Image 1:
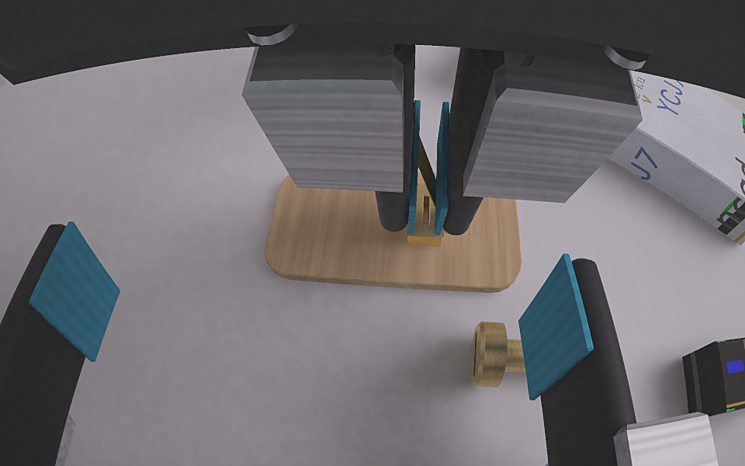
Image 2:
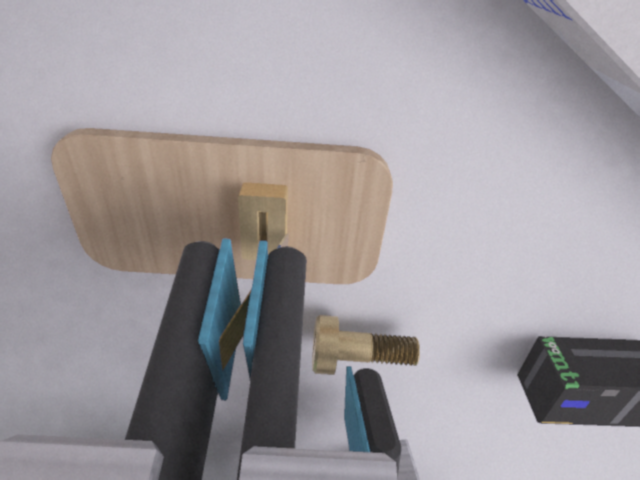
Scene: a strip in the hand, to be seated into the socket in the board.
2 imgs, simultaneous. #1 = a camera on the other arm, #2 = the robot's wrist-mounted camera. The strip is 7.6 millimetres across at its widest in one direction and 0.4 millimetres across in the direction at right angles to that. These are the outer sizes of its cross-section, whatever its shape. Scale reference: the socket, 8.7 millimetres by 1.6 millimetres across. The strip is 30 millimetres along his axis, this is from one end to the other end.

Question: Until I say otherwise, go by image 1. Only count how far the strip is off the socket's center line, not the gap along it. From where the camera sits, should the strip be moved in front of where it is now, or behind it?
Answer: behind
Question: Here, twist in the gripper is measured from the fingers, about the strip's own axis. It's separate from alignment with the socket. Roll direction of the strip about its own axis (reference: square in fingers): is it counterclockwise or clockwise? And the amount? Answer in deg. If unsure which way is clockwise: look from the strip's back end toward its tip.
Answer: 0 degrees
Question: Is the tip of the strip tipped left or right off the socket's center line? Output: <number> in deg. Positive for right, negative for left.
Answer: +17
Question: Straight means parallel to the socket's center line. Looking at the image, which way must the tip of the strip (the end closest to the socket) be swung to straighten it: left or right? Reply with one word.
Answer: left
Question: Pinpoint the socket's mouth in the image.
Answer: (426, 209)
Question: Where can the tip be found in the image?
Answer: (446, 220)
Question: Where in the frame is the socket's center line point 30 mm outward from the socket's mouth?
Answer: (434, 131)
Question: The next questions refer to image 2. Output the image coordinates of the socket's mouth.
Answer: (262, 230)
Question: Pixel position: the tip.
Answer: (287, 247)
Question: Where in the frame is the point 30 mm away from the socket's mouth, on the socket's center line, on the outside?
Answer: (237, 350)
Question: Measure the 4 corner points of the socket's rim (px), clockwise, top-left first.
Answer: (258, 212), (266, 213), (266, 247), (259, 246)
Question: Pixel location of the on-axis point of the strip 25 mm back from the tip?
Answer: (232, 337)
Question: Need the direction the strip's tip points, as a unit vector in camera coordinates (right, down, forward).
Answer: [0.31, -0.57, 0.76]
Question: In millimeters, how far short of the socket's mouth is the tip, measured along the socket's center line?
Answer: 1 mm
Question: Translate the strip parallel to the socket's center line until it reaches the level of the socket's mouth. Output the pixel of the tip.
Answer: (287, 245)
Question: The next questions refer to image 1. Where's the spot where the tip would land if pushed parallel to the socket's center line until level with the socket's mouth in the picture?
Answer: (445, 222)
